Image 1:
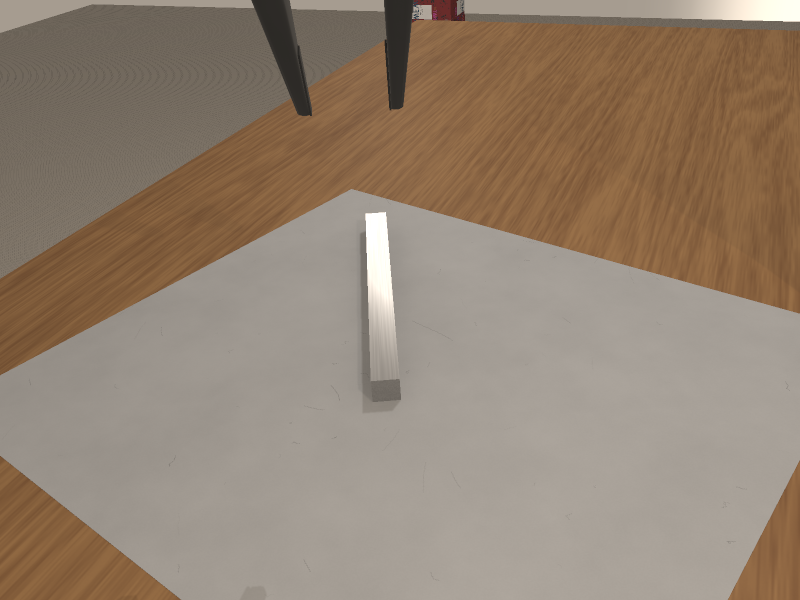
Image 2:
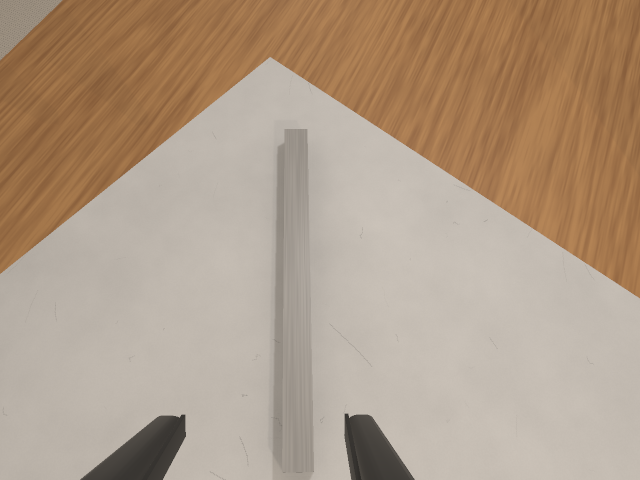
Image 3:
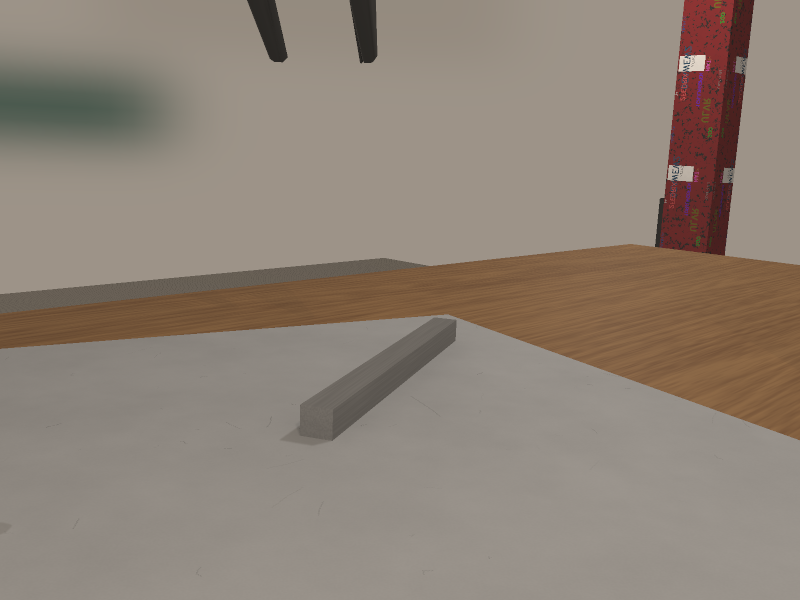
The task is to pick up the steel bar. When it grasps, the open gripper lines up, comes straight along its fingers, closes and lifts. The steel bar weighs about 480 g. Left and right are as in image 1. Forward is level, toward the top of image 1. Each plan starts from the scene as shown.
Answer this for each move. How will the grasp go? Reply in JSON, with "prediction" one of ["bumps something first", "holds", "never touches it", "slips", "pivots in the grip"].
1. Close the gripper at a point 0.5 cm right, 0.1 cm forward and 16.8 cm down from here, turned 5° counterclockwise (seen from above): {"prediction": "pivots in the grip"}
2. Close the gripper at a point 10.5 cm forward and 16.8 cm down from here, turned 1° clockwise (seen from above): {"prediction": "holds"}
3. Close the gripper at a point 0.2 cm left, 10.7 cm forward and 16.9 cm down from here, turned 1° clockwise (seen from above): {"prediction": "holds"}
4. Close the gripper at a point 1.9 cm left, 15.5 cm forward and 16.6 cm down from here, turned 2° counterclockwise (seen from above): {"prediction": "bumps something first"}
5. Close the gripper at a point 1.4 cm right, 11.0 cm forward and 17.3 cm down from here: {"prediction": "bumps something first"}
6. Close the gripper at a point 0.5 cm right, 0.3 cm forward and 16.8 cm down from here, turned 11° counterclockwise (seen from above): {"prediction": "pivots in the grip"}
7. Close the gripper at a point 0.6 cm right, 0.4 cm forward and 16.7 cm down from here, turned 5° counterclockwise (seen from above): {"prediction": "pivots in the grip"}
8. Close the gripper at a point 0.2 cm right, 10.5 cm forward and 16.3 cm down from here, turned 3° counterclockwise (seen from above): {"prediction": "holds"}
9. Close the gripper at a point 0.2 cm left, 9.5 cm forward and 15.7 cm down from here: {"prediction": "never touches it"}
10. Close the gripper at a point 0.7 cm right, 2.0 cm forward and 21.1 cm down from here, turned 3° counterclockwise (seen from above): {"prediction": "bumps something first"}
